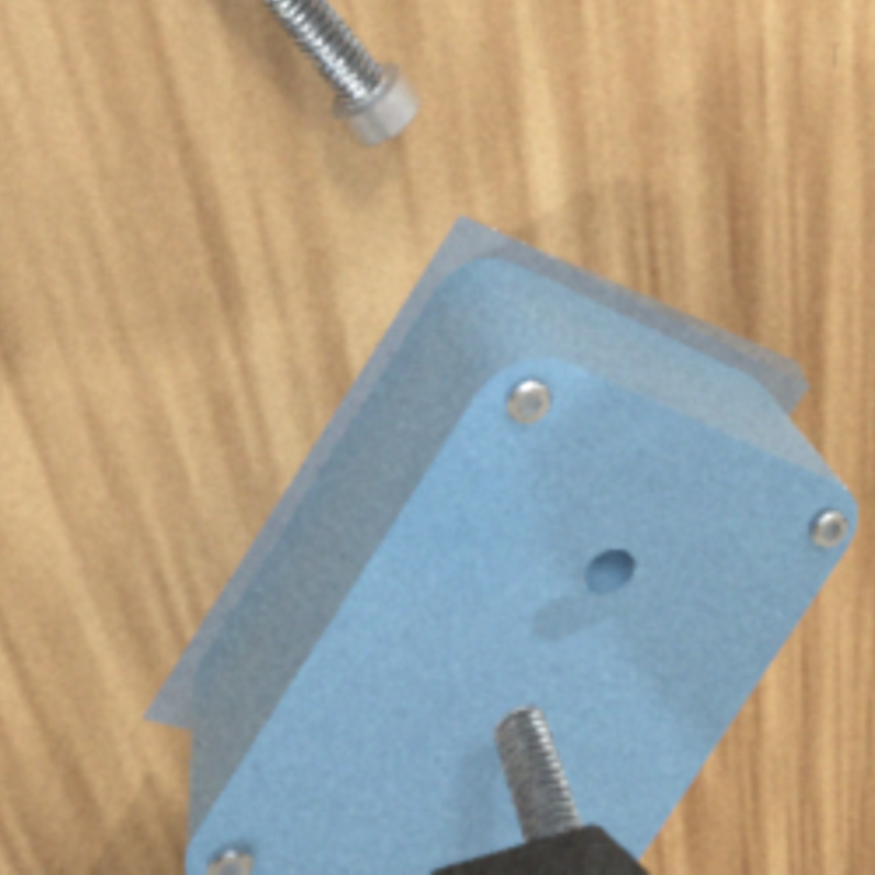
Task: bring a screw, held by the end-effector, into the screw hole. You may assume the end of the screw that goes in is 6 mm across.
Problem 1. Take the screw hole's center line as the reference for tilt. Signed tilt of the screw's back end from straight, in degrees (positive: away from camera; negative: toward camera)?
+6°
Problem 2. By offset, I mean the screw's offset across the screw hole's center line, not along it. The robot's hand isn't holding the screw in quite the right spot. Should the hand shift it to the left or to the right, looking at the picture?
It should shift it to the right.
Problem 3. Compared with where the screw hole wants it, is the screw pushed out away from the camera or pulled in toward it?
Pushed out
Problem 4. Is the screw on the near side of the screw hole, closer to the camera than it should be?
No
